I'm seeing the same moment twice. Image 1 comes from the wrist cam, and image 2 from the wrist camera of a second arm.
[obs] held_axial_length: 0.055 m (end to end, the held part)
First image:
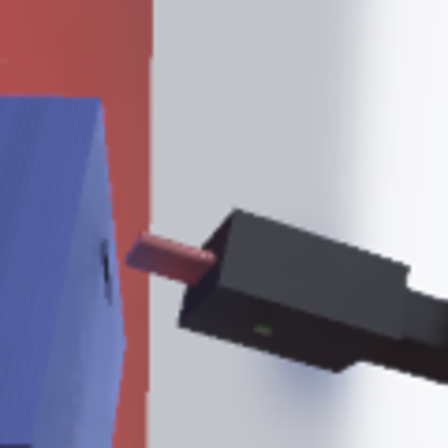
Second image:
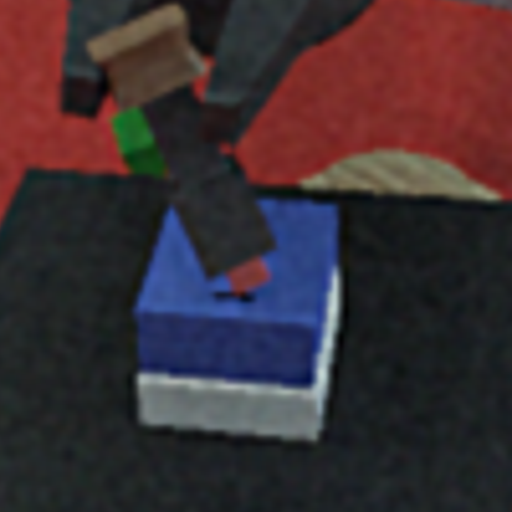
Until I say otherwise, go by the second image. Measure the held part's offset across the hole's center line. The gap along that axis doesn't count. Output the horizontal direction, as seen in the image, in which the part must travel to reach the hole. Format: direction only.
left

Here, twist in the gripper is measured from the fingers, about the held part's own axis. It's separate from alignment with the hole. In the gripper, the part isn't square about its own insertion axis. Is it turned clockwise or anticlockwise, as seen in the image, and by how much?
anticlockwise, 24°

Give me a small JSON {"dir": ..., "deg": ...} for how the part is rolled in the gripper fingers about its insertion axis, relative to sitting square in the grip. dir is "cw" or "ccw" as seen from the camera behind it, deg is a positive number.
{"dir": "ccw", "deg": 24}

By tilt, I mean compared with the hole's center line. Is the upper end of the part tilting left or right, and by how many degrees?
Left, 20 degrees

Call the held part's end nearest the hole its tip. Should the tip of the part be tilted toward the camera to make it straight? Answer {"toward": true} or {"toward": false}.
{"toward": false}

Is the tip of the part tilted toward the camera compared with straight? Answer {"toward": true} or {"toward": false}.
{"toward": true}

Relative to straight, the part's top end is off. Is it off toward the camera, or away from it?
away

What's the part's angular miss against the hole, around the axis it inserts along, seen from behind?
24 degrees counterclockwise
